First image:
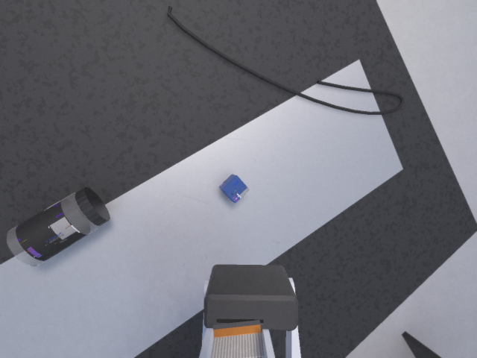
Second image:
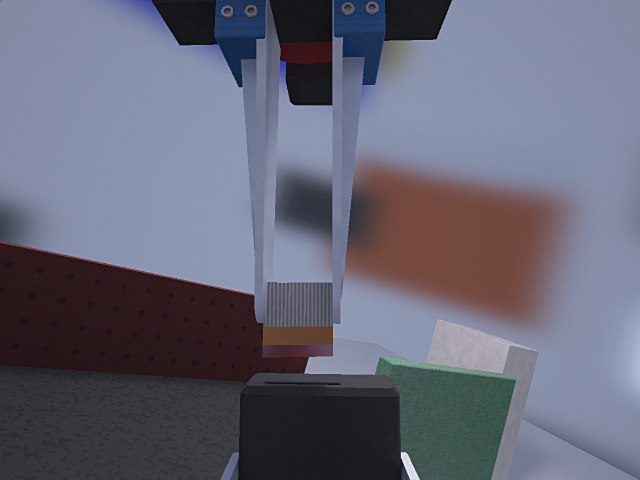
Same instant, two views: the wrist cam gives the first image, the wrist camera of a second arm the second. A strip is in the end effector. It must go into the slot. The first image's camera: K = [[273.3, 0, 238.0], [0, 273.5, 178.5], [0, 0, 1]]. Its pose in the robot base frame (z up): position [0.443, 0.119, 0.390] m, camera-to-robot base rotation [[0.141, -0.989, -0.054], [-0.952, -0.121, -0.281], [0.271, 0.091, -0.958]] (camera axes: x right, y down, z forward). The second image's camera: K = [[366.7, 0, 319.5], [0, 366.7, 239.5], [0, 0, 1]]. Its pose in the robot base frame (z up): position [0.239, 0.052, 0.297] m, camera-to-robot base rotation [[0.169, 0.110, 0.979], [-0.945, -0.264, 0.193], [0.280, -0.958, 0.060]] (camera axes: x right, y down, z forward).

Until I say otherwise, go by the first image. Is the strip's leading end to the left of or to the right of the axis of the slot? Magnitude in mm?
left, 1.8 mm

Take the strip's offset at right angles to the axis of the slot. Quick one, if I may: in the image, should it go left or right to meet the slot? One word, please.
right

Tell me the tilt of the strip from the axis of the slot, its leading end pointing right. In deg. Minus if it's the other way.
0.0

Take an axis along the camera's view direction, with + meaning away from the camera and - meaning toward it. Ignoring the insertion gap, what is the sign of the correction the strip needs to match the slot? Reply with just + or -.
+

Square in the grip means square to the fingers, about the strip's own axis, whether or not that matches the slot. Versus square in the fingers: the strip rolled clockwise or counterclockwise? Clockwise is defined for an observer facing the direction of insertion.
counterclockwise

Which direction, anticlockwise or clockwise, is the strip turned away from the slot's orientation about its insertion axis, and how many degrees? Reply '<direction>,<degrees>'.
anticlockwise,7.4

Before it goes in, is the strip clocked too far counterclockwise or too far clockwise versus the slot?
counterclockwise

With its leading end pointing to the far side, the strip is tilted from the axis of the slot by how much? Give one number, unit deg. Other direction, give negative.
0.0
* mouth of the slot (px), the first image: [239, 321]
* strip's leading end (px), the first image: [236, 323]
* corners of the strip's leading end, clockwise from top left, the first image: [213, 324], [259, 319], [259, 322], [213, 327]
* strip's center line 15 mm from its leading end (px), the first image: [236, 343]
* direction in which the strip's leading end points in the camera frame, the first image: [0.01, -0.07, 1.00]
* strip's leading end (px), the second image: [297, 356]
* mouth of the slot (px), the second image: [302, 383]
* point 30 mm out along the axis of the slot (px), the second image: [302, 290]
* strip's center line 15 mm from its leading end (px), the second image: [298, 311]
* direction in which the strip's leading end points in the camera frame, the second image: [0.00, 1.00, -0.10]
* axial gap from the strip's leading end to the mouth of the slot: 7.6 mm
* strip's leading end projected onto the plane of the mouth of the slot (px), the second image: [297, 379]
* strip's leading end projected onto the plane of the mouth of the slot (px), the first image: [236, 315]

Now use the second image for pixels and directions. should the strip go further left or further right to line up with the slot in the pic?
further right

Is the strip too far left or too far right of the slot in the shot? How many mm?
Left, 1.4 mm

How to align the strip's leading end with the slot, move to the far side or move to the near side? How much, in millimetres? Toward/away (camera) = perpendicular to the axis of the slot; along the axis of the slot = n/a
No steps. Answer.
near side, 3.8 mm

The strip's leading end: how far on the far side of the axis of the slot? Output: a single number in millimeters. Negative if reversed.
+3.8
